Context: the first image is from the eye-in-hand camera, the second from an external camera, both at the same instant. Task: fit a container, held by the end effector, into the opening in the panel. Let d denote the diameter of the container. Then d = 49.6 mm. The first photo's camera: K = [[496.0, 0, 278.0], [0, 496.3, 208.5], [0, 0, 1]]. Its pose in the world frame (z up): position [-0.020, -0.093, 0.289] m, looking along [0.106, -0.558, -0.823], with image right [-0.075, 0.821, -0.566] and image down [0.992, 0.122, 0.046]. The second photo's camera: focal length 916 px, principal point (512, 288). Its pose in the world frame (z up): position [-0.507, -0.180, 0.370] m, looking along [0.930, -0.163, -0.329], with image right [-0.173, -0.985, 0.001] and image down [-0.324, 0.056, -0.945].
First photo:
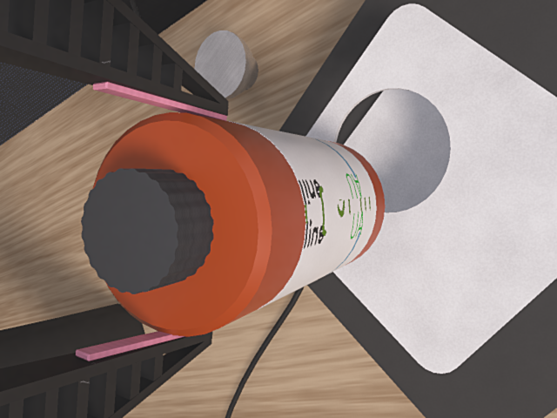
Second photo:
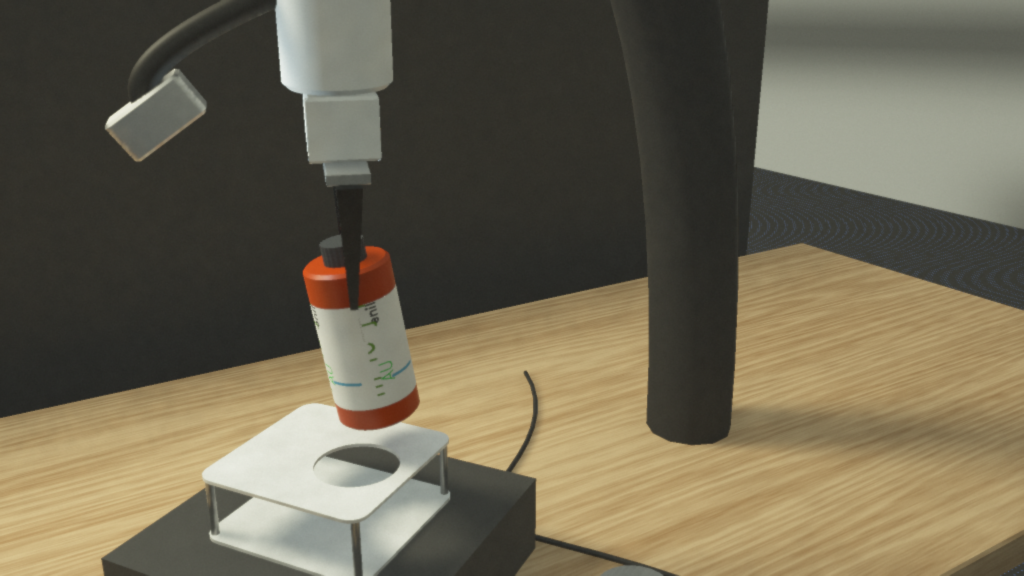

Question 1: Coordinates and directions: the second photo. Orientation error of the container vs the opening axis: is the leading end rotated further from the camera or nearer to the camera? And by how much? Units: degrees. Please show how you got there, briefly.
Leading end at (380, 411)
50 mm back along its center line: (363, 336)
If it were straight, that would be at (376, 334)
The difference has a component of 0.3 px nearer to the camera
At about 0.64 px/mm, that's 0.3 / 0.64 = 0.5 mm
Its rear end leans asin(0.5 / 50) = 1° that way, so its leading end points further from the camera
Answer: Further, 1°
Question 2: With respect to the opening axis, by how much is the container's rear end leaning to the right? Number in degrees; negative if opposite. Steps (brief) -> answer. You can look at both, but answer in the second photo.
Leading end at (380, 411)
50 mm back along its center line: (363, 336)
If it were straight, that would be at (376, 334)
The difference has a component of 13.1 px to the left
At about 1.73 px/mm, that's 13.1 / 1.73 = 7.6 mm
Its rear end leans asin(7.6 / 50) = 9° that way, so its leading end points to the right
Answer: -9
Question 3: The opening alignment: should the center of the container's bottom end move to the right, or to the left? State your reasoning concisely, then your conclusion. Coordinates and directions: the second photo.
Leading end at (380, 411), opening at (356, 464)
Gap along the axis ≈ 21.8 mm
Pushed straight in, it lands at (381, 443)
Its miss has a component of 25.9 px to the right
Scale that way ≈ 1.69 px/mm
Offset = 25.9 / 1.69 = 15.3 mm
Answer: Left
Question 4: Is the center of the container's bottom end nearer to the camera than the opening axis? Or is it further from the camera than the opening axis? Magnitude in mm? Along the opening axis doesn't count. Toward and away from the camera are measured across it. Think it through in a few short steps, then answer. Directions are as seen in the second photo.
The second photo: leading end at (380, 411), opening at (356, 464)
The first photo: leading end at (323, 204), opening at (387, 151)
Let g be the gap along the axis, d the offset away from the second photo's camera, and s the offset to the right in the second photo
s ≈ 15.3 mm
In the second photo it looks 30.3 mm out along the axis: 0.87 g + 0.49 d - 0.01 s = 30.3
In the first photo it looks 24.1 mm across the axis (down is positive): 1.0 d + 0.07 s = 24.1
Solving: g = 22.0 mm, d = 23.0 mm
Answer: Further, 23.0 mm
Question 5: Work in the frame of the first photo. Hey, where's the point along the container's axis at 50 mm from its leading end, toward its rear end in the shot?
(266, 212)
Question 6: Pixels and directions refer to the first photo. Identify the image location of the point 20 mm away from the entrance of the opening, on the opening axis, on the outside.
(367, 148)
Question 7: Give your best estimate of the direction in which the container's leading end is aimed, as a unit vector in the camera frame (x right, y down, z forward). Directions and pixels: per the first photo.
[0.43, -0.05, 0.90]
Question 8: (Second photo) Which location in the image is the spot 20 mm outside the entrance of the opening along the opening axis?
(355, 433)
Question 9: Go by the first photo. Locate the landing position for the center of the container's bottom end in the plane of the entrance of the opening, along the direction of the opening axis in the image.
(348, 202)
